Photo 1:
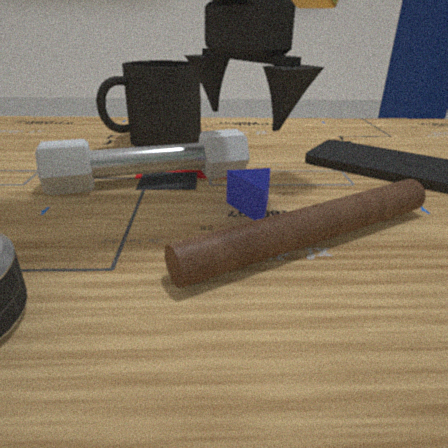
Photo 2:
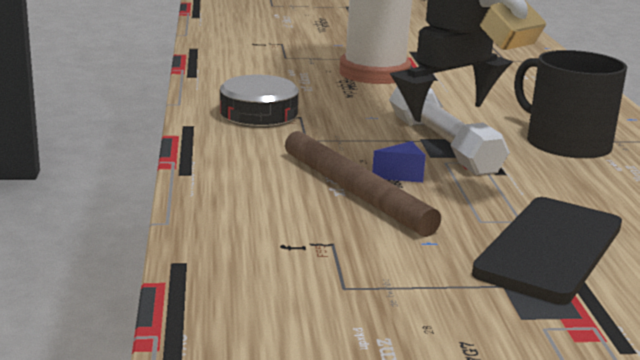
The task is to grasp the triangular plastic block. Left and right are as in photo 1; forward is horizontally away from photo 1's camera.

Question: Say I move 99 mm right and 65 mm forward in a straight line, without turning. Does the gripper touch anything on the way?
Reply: No
